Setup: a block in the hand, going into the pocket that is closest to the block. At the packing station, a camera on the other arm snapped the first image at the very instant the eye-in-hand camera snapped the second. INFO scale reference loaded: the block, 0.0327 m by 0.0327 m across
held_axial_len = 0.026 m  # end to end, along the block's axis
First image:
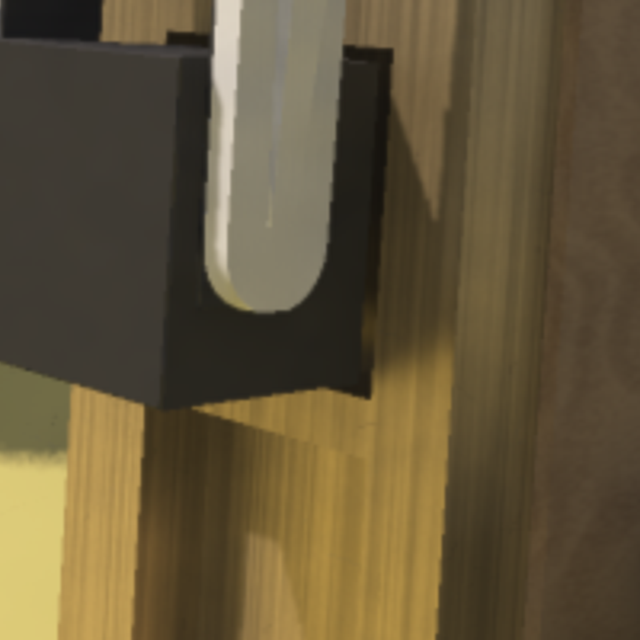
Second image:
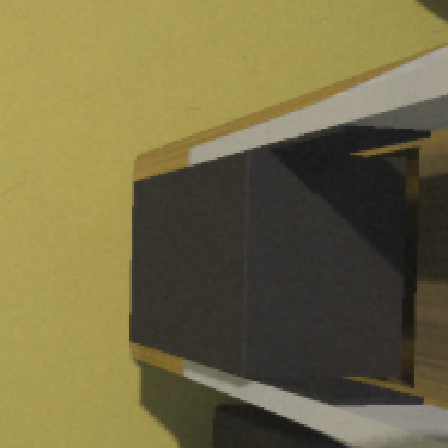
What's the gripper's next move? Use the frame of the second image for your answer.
It's lined up and straight, so push it straight in.
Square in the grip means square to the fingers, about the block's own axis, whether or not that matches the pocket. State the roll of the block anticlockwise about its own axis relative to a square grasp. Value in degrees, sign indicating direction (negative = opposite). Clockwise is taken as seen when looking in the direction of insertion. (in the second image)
0
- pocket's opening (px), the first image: x=263, y=205
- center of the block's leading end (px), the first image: x=261, y=205
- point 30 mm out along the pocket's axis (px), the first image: x=32, y=214
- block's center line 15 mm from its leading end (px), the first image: x=152, y=209
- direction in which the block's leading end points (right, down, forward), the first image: [0.69, 0.01, 0.72]
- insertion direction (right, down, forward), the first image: [0.69, 0.01, 0.72]
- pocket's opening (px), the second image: x=314, y=265
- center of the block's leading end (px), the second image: x=313, y=265
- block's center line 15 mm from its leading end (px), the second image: x=237, y=263
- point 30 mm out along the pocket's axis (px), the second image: x=158, y=262
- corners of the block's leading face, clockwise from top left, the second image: x=249, y=186, x=408, y=157, x=402, y=376, x=246, y=341
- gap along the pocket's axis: 0.000 m
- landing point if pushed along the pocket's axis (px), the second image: x=314, y=265
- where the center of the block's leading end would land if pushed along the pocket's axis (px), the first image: x=263, y=205
